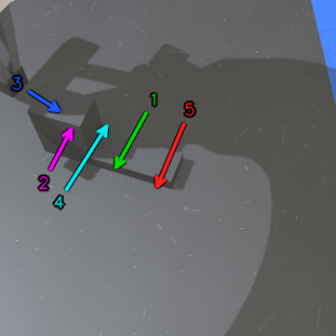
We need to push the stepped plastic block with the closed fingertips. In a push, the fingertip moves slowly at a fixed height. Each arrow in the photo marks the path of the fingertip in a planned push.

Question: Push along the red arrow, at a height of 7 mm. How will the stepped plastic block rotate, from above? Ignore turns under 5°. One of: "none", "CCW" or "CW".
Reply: CW
